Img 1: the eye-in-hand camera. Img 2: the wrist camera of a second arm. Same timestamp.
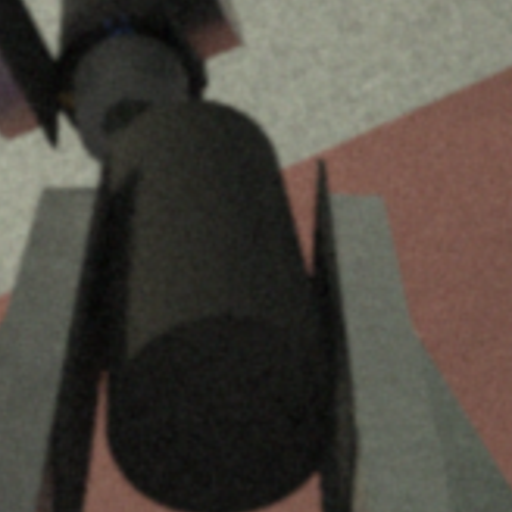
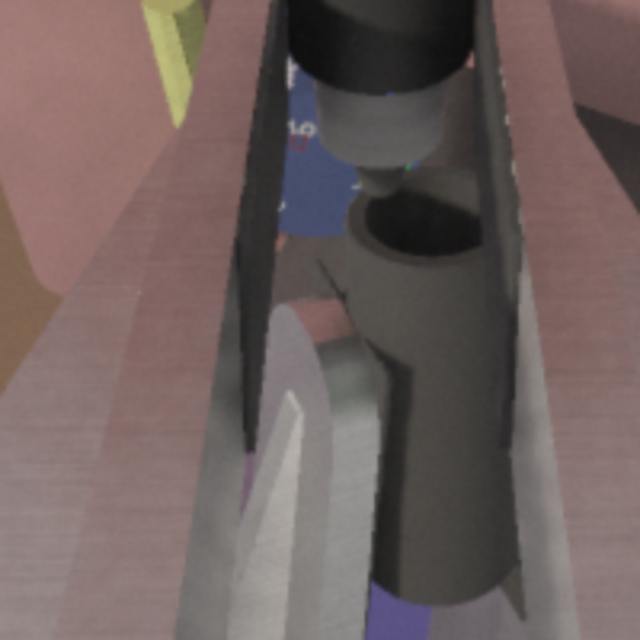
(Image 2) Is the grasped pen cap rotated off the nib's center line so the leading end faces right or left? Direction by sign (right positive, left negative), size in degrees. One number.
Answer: -2
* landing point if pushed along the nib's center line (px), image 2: (435, 167)
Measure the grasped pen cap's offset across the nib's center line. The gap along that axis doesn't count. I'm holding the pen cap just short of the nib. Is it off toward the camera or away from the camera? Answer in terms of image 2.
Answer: It's off away from the camera.
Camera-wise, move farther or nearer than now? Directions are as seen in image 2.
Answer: Nearer
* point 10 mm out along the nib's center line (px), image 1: (134, 208)
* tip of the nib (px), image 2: (380, 184)
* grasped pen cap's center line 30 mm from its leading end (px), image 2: (438, 492)
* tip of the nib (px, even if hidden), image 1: (132, 151)
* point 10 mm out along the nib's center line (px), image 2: (379, 281)
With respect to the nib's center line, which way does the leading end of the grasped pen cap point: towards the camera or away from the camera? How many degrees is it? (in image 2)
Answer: away, 3°
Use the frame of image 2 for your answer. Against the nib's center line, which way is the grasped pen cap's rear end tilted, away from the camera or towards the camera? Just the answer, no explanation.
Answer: towards
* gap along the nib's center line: 4.8 mm
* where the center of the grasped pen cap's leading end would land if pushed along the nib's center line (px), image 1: (189, 152)
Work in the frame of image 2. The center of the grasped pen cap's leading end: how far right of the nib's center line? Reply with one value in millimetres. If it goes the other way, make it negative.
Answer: 4.6
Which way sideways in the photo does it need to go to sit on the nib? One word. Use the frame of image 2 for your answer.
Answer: left
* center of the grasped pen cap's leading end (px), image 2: (434, 213)
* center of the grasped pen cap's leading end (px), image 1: (192, 178)
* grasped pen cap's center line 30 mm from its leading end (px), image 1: (218, 373)
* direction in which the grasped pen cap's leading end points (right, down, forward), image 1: [-0.11, -0.32, 0.94]
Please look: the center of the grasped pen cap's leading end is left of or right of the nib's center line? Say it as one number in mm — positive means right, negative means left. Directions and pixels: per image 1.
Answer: 5.2
